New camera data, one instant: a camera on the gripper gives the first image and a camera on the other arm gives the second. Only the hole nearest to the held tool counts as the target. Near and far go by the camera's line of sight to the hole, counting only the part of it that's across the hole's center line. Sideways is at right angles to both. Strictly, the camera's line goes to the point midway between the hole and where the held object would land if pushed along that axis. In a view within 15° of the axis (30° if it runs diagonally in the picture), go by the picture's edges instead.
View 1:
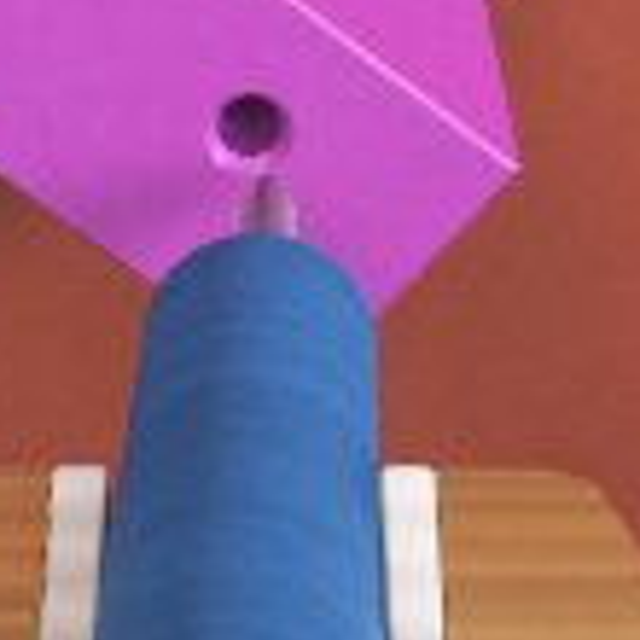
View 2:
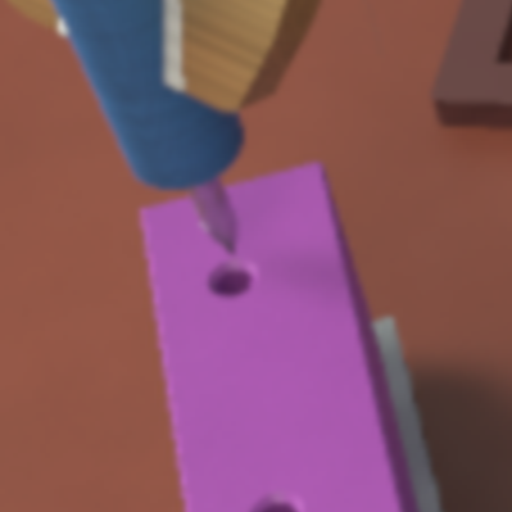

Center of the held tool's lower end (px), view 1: (270, 173)
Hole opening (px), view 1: (248, 133)
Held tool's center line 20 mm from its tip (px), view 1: (257, 354)
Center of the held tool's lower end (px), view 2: (233, 253)
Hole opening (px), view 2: (232, 278)
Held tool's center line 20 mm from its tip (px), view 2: (182, 136)
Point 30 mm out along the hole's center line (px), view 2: (158, 81)
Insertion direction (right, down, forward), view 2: [0.06, 0.70, 0.71]
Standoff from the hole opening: 1.3 mm
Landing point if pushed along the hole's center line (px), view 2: (236, 261)
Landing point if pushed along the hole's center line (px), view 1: (269, 163)
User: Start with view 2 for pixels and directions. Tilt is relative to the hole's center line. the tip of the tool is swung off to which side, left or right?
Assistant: right
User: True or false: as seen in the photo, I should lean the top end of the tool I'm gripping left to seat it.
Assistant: False
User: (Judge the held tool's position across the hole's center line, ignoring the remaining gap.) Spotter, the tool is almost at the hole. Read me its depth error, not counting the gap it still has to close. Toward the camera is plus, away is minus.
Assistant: -2.2 mm
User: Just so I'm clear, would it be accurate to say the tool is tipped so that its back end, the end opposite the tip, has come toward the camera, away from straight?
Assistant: Yes
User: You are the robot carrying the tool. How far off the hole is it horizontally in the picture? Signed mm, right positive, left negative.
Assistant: +1.0 mm
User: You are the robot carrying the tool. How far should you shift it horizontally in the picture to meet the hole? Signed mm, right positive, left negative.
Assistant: -1.0 mm
